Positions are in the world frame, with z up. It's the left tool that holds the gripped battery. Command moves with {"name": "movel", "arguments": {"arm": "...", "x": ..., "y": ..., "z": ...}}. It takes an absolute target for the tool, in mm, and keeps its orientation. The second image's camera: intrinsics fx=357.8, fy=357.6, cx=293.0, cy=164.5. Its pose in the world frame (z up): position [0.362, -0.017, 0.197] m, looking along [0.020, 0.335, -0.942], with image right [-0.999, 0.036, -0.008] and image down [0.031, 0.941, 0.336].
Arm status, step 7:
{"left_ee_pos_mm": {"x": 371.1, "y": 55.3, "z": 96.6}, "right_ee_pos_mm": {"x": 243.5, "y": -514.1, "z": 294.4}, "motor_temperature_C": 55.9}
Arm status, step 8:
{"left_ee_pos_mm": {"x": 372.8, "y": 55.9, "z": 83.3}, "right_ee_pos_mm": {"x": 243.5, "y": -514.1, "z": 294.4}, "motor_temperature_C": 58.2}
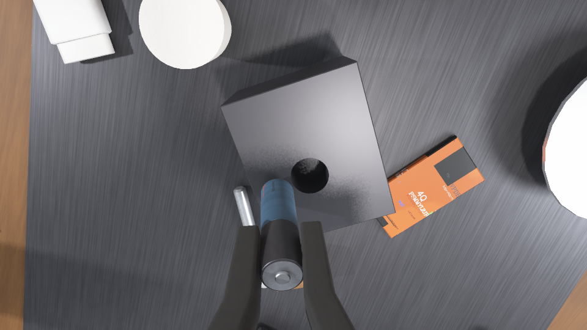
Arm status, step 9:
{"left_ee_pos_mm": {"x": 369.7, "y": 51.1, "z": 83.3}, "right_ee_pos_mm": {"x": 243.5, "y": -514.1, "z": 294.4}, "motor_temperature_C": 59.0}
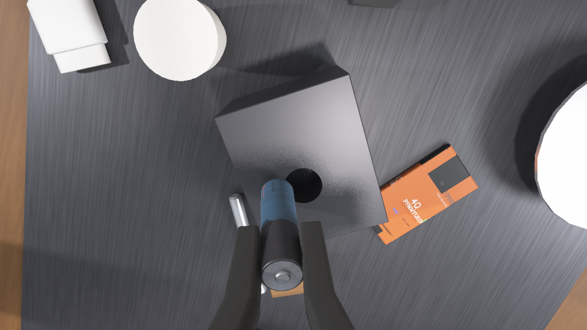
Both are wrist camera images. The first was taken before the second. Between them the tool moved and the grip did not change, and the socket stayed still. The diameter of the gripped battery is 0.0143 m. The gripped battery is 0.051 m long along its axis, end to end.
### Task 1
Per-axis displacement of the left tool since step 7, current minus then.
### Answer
{"x": -1.4, "y": -4.2, "z": -13.3}
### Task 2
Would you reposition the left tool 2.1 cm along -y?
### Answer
{"name": "movel", "arguments": {"arm": "left", "x": 369.7, "y": 30.1, "z": 83.3}}
